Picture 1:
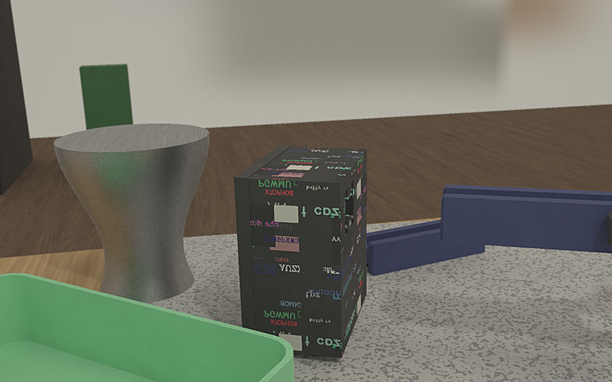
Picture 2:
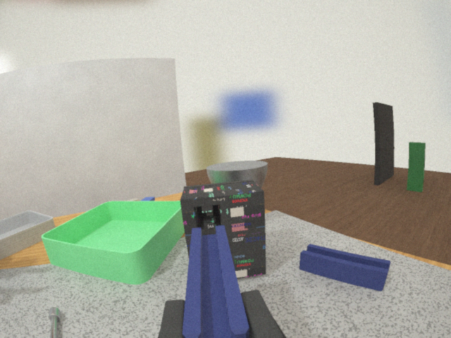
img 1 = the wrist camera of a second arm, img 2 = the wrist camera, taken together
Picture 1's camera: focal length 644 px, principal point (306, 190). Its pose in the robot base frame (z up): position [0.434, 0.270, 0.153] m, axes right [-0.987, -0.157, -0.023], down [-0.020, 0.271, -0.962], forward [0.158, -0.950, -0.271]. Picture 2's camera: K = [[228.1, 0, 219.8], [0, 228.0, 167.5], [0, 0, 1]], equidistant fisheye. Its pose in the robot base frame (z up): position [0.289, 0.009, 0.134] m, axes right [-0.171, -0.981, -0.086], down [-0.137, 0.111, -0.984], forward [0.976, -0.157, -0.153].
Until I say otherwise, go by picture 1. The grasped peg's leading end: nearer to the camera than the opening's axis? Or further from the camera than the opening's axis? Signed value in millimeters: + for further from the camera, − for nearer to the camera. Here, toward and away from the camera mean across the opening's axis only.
-0.2
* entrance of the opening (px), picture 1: (349, 207)
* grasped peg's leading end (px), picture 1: (441, 212)
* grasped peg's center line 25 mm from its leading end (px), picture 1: (502, 215)
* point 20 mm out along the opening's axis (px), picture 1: (394, 210)
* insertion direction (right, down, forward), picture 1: [-0.97, -0.05, 0.25]
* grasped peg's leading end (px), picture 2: (209, 240)
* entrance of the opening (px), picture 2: (208, 218)
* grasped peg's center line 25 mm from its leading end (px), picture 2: (211, 260)
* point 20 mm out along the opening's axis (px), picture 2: (209, 227)
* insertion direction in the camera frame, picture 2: [-0.08, -0.15, 0.99]
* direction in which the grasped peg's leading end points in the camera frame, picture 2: [-0.07, -0.15, 0.99]
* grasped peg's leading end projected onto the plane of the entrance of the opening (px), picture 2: (208, 217)
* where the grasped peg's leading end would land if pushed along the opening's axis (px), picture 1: (349, 207)
